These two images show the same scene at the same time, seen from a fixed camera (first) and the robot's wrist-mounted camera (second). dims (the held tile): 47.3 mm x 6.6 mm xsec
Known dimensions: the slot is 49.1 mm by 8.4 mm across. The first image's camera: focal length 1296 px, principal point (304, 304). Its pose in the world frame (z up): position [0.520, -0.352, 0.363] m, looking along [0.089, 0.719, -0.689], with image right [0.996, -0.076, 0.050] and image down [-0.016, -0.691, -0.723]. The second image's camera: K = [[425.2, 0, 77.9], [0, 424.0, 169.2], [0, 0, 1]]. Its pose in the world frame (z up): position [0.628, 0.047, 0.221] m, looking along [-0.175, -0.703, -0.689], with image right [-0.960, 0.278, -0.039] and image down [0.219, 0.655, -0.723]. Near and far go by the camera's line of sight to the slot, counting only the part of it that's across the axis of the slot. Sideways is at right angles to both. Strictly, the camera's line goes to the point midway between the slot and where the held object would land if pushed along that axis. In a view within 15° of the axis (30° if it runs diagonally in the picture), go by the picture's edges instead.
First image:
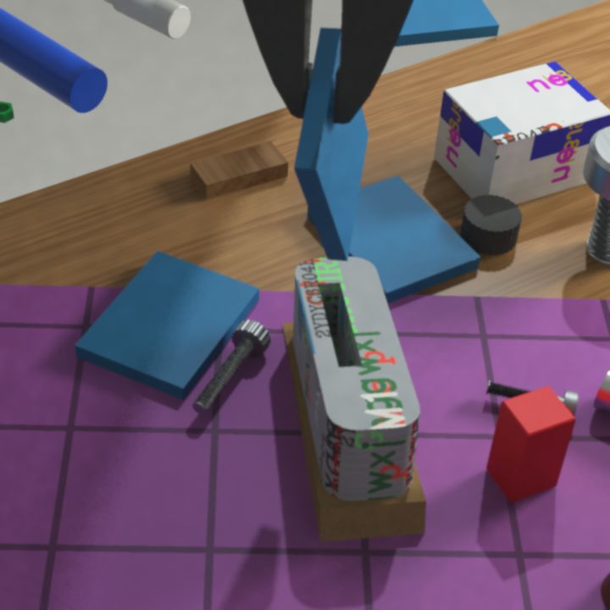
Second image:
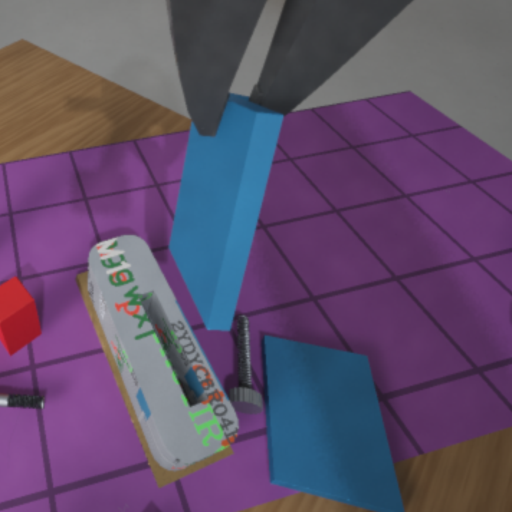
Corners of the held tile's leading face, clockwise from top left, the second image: (168, 248), (185, 249), (229, 331), (206, 329)
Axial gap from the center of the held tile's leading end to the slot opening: 55.2 mm

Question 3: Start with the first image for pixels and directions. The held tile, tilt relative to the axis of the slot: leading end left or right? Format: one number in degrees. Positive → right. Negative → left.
10

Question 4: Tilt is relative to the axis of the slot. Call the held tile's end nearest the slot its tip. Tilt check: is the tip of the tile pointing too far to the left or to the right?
right
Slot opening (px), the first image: (339, 323)

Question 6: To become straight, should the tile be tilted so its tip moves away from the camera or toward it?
It should be tilted so its tip moves toward the camera.

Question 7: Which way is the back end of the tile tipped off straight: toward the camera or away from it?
The back end is tipped toward the camera.
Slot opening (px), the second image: (170, 343)
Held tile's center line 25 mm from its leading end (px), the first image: (337, 159)
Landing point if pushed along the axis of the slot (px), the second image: (167, 338)
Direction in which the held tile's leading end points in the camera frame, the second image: [-0.10, 0.95, 0.31]
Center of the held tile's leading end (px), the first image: (348, 196)
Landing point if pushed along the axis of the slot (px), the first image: (340, 327)
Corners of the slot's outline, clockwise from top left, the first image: (317, 283), (339, 282), (362, 365), (338, 367)

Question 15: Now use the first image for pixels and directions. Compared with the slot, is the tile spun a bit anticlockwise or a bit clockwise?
clockwise

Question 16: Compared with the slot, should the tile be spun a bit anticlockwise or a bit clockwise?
anticlockwise

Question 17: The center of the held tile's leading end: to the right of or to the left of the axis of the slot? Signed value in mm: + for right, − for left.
0.5
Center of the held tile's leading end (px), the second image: (194, 283)

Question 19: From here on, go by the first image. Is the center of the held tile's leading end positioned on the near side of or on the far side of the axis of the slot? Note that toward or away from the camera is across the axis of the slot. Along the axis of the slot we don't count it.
Near side

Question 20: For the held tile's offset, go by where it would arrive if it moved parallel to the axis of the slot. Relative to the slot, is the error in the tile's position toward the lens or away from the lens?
Toward the lens
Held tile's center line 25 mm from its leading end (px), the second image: (208, 215)
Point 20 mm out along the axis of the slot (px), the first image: (342, 278)
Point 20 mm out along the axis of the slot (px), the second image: (178, 327)

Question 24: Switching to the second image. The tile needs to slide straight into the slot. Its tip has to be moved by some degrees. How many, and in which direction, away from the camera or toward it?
30 degrees, away from the camera.
